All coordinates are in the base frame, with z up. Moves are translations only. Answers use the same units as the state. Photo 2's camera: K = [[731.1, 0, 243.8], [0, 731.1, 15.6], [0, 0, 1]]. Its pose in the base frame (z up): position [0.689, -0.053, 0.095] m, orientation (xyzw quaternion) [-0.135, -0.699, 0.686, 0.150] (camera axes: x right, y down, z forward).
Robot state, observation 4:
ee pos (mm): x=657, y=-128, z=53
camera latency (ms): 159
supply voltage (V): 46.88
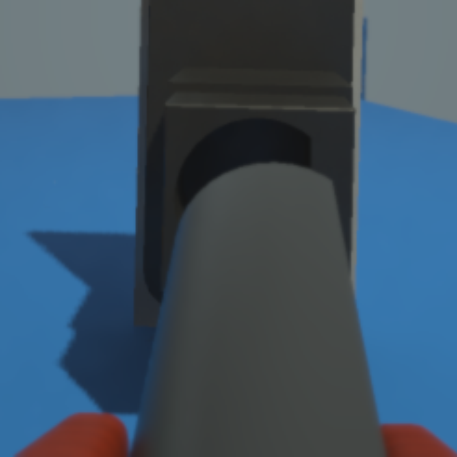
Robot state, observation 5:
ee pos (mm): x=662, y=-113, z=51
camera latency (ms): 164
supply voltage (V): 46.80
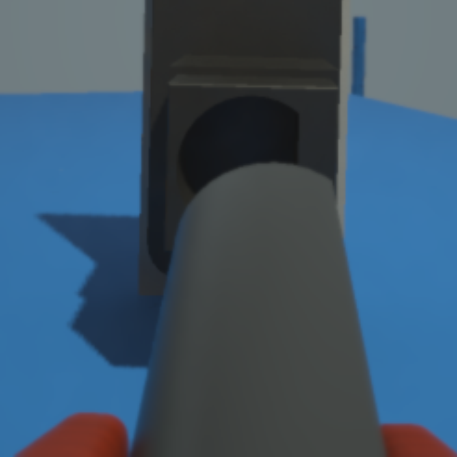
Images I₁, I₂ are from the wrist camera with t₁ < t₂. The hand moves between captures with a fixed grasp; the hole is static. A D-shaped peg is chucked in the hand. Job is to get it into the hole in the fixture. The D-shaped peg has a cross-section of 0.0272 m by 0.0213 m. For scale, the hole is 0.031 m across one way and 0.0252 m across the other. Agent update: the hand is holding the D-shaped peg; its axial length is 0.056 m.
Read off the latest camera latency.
164 ms
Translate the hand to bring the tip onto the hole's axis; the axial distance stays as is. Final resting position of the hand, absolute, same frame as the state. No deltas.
x=665, y=-114, z=51
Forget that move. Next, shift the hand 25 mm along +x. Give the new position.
x=687, y=-113, z=51
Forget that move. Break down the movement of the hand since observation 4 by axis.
x=5, y=15, z=-2
